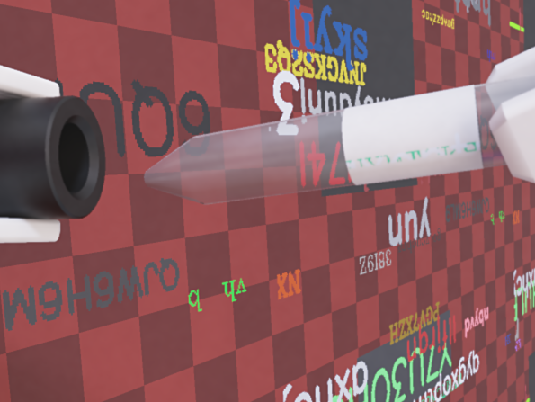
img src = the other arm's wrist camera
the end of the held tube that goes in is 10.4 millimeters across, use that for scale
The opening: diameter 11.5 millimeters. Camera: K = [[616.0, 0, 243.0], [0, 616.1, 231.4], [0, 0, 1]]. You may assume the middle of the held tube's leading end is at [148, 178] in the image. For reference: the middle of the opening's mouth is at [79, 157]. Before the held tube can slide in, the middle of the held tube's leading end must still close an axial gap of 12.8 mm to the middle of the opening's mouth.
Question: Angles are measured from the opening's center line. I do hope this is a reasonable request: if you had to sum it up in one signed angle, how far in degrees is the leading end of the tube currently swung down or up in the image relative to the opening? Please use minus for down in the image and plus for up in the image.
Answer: -7°

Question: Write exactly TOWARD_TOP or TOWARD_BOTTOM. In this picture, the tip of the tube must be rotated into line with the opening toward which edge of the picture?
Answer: TOWARD_TOP

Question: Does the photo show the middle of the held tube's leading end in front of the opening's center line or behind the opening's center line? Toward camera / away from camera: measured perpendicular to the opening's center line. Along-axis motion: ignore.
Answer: in front

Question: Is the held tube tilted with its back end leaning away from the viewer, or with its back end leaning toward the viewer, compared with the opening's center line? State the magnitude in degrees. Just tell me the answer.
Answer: toward, 9 deg

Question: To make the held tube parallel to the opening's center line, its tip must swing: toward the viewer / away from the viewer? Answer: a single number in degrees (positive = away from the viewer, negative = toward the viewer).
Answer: -9

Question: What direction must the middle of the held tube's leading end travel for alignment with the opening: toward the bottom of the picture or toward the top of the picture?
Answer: up

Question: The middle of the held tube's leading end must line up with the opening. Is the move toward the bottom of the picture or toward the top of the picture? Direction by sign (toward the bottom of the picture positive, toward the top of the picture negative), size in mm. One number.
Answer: -3.6

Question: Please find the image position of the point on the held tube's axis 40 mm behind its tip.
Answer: [409, 138]

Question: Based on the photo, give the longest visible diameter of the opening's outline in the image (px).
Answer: 70 px

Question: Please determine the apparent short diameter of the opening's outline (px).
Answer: 33 px

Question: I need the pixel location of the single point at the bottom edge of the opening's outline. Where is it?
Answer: [81, 192]

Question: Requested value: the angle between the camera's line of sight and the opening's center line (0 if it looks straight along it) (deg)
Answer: 63 deg

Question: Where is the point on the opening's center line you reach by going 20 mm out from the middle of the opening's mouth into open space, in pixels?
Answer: [196, 154]

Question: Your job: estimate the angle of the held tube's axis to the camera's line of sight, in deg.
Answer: 59 deg

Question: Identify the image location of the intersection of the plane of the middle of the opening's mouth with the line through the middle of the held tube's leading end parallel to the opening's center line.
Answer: [73, 180]

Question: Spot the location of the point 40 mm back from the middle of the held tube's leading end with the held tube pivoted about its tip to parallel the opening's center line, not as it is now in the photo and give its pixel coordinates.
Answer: [413, 173]
